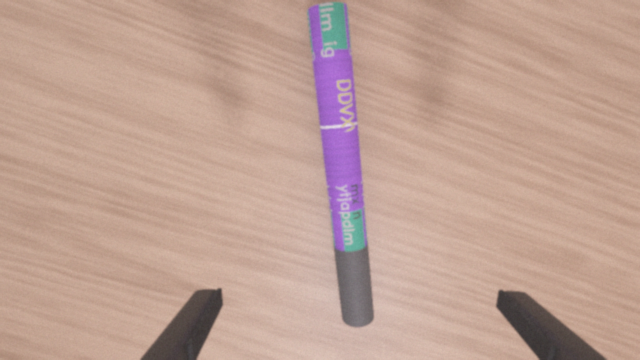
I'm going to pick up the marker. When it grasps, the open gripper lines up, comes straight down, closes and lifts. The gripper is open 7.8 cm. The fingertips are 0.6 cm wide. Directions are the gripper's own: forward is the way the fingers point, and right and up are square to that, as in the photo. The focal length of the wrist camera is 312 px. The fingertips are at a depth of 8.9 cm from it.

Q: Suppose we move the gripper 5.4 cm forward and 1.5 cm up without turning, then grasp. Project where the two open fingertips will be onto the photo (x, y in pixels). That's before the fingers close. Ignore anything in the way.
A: (259, 191) and (436, 192)

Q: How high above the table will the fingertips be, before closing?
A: 1.0 cm

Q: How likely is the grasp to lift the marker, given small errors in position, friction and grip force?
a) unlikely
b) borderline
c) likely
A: b

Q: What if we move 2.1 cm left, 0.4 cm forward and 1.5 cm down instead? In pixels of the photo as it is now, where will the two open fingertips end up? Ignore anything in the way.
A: (164, 330) and (415, 332)

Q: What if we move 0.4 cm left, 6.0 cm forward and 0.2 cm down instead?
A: (255, 223) and (420, 223)
